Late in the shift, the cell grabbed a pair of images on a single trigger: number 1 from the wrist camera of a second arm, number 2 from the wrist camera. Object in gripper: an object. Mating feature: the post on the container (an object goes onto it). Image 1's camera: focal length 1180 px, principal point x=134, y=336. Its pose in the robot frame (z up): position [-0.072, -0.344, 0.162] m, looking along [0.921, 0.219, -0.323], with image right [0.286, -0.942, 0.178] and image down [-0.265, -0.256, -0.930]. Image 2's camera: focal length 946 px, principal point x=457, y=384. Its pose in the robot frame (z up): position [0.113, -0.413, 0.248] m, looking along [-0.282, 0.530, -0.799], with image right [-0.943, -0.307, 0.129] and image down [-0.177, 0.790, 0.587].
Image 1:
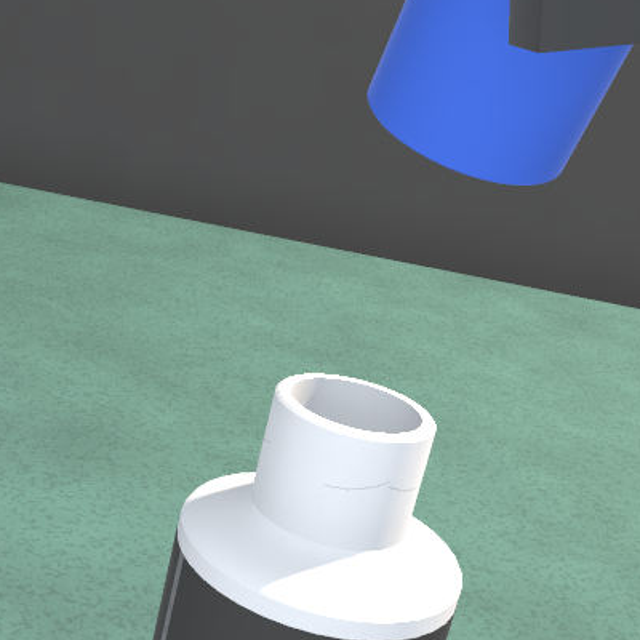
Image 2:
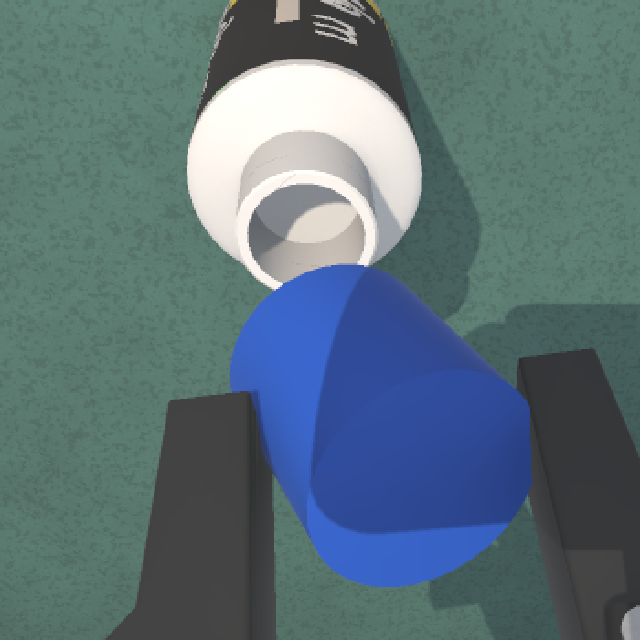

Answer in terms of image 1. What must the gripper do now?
Swing the object's back end 10 degrees left and 17 degrees away from the camera, pivoting on its leading end. Shift the object 4.6 mm left and 2.5 mm away from the camera. Then push it straight on.
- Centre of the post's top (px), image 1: x=356, y=404
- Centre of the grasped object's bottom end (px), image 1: x=464, y=127
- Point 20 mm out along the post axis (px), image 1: x=389, y=277
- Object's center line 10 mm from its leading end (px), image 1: x=496, y=61
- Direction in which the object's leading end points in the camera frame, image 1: [-0.25, 0.75, 0.61]
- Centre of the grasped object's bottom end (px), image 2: x=333, y=361
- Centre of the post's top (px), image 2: x=306, y=237
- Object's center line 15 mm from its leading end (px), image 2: x=377, y=417
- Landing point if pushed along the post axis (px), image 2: x=327, y=216
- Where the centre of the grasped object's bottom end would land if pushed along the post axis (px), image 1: x=385, y=418
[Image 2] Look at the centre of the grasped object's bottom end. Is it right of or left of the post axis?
Right
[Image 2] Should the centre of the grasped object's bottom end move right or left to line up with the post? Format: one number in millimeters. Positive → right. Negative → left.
-3.5
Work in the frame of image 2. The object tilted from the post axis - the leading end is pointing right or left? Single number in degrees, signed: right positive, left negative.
-19
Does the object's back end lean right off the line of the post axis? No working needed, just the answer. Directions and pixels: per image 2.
Yes
